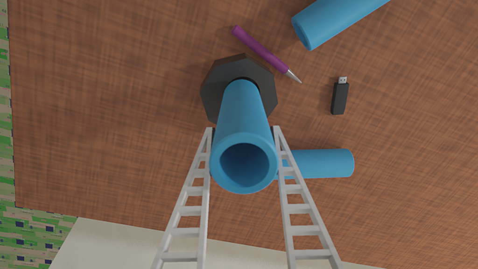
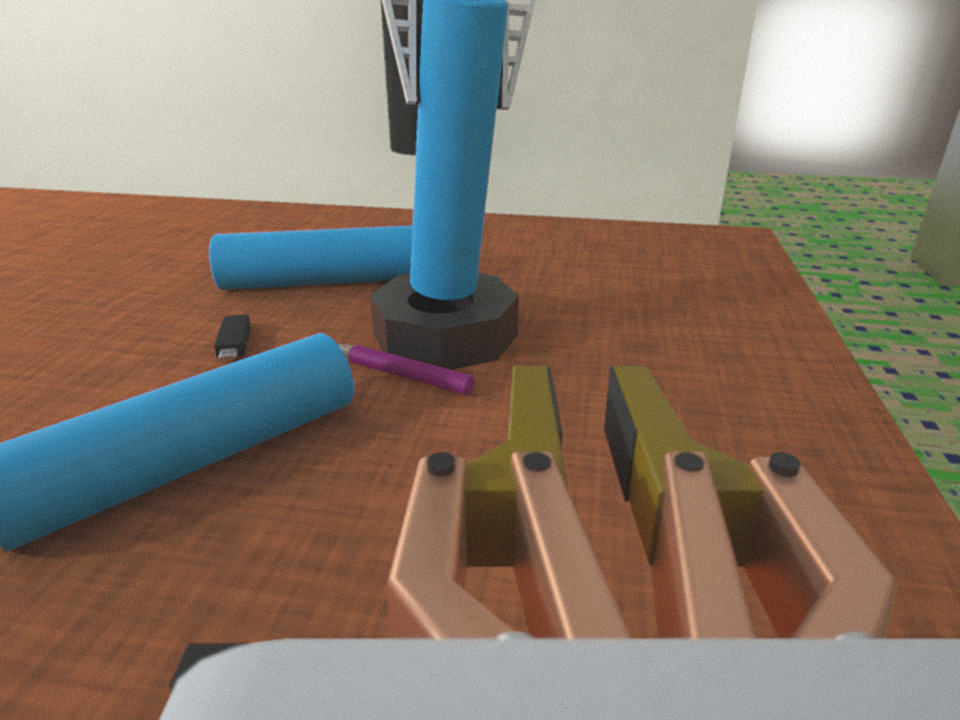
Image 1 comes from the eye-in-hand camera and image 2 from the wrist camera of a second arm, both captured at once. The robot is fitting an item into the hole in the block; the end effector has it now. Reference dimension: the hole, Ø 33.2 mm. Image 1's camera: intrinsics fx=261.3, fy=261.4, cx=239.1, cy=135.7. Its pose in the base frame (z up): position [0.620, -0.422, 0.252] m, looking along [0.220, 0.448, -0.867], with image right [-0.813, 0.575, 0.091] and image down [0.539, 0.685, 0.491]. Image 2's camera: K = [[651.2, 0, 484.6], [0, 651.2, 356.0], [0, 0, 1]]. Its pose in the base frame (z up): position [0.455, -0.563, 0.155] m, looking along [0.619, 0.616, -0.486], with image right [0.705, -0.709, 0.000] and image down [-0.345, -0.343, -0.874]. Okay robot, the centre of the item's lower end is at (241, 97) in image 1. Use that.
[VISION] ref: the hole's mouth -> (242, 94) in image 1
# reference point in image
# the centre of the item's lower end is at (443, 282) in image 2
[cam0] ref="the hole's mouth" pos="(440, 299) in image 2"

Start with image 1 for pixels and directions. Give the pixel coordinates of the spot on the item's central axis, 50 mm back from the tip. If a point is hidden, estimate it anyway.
(242, 115)

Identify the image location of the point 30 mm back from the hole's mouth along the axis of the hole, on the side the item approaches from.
(245, 106)

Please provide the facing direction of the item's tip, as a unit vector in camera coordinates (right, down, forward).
[0.00, -0.39, 0.92]

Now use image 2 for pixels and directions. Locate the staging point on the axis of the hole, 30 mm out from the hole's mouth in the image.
(438, 241)

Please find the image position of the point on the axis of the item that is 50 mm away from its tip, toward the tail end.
(451, 184)

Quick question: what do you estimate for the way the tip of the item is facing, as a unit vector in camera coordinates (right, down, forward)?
[-0.11, 0.82, 0.57]

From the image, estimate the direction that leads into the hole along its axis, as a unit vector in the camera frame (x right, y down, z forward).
[0.00, 0.87, 0.49]

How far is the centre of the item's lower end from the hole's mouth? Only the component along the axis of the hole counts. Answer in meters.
0.0087 m

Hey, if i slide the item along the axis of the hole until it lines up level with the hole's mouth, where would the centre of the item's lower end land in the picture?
(444, 299)

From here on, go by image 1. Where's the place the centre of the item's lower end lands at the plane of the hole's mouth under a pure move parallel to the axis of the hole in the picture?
(240, 94)

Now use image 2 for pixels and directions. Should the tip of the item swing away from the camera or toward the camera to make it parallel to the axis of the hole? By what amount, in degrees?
toward, 6.1°

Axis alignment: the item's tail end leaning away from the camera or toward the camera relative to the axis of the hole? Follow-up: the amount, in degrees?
toward, 6.1°

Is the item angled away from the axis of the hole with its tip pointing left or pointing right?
left

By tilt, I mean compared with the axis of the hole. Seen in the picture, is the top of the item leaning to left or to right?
right

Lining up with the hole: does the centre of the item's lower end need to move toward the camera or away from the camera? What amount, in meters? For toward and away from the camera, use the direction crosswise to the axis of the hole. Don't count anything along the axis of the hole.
toward, 0.0003 m

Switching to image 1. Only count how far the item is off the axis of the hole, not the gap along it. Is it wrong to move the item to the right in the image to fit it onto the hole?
No
